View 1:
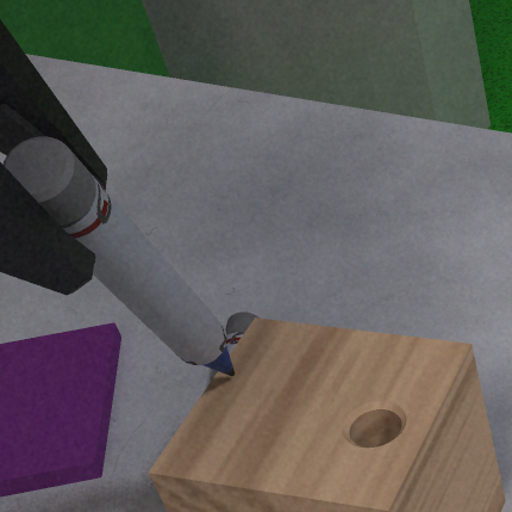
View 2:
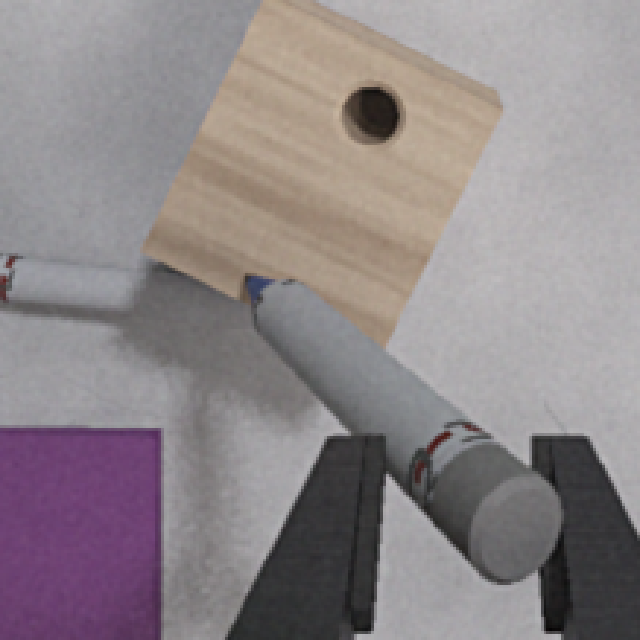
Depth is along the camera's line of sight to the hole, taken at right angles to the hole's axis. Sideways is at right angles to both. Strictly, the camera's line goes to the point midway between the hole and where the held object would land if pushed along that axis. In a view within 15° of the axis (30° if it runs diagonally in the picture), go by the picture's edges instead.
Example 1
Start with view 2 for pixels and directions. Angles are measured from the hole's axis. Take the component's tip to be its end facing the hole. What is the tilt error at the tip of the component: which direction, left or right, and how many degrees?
Left, 29°
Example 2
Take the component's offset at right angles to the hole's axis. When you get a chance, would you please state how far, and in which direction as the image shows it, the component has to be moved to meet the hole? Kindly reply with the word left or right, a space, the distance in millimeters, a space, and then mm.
right 25.0 mm
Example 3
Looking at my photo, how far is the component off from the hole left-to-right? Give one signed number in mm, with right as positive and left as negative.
-25.0 mm
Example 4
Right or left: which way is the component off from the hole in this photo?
It's off to the left.
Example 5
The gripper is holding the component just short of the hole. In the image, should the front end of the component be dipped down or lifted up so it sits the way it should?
down
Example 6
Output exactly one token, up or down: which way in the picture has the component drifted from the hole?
down
